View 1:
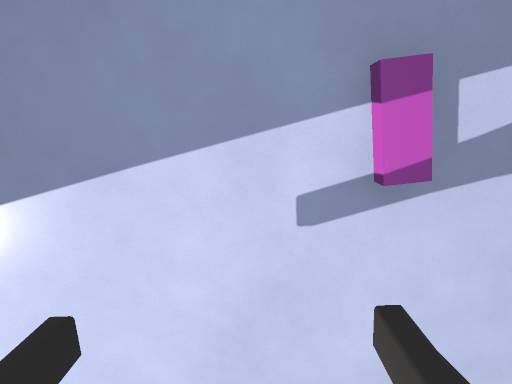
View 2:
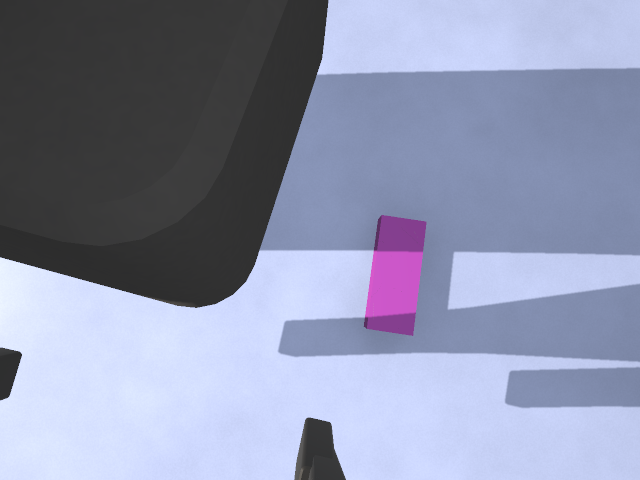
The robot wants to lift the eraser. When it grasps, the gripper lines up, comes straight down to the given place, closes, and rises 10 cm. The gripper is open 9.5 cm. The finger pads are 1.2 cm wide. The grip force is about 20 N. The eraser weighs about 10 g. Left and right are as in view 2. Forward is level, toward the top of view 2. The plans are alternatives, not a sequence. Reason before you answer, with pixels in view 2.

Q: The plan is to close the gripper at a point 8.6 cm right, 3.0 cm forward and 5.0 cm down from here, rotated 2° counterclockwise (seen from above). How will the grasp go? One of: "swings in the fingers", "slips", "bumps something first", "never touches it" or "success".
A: Open fingertips: [290, 288] and [492, 323]
Their height above the table: 0.8 cm
Way in: clear.
The fingers overlap it by 0.3 cm from their tips.
Width at the pads: 2.1 cm
Once gripped, the pads press on it head-on.
Weight: about 10 g
Center of mass: [394, 274], 1.5 cm horizontally from the middle of where it's gripped
The pads can hold that.
Answer: success

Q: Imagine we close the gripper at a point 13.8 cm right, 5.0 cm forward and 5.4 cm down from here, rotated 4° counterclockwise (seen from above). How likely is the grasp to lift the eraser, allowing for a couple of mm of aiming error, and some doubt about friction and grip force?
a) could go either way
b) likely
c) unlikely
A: Open fingertips: [398, 250] and [594, 278]
Their height above the table: 0.4 cm
Way in: a finger hits the eraser at [385, 232].
Answer: c

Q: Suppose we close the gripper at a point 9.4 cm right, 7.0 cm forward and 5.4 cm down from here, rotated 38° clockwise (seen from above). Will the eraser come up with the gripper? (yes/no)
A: Open fingertips: [342, 150] and [470, 298]
Their height above the table: 0.4 cm
Way in: clear.
The fingers overlap it by 0.7 cm from their tips.
They meet a corner or a slope.
That's too steep for friction to hold.
Answer: no
